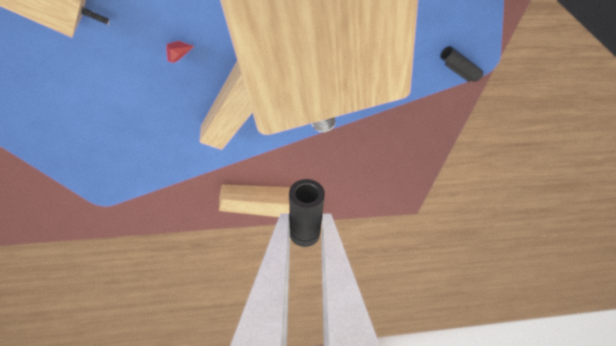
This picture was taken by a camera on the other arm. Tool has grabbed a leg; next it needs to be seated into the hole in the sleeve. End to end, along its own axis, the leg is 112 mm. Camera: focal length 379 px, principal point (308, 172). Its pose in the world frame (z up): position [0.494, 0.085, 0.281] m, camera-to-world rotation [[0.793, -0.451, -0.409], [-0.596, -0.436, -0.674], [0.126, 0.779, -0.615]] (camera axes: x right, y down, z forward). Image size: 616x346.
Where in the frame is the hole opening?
(306, 192)
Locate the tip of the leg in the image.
(323, 123)
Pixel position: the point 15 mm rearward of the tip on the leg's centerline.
(317, 75)
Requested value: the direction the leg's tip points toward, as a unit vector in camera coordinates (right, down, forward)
[0.12, 0.56, 0.82]
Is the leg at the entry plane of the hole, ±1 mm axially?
no
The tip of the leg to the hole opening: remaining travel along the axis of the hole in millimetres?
27.3 mm
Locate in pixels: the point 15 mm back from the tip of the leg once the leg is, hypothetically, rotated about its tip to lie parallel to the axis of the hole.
(328, 71)
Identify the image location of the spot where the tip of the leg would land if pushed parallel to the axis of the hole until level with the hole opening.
(317, 190)
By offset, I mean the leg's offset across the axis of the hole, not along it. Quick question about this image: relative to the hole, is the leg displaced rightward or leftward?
It's displaced rightward.
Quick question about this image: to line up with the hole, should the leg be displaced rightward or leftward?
It should be displaced leftward.
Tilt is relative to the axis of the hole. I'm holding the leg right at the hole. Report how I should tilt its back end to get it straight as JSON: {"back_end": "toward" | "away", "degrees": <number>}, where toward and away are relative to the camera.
{"back_end": "away", "degrees": 6}
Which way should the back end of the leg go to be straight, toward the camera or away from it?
Away from the camera, by 6°.
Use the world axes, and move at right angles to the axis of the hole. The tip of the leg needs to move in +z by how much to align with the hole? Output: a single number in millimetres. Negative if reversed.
0.5
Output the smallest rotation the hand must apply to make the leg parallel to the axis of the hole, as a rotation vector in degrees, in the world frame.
[-3, 3, -9]
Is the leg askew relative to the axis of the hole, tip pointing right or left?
right
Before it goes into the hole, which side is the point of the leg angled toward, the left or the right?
It's angled toward the right.
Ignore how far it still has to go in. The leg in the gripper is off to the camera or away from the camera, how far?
Away from the camera, 1.1 mm.
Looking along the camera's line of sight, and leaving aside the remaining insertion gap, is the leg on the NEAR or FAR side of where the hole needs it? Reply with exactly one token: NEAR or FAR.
FAR
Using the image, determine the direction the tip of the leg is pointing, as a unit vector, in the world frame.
[-0.50, -0.87, -0.06]
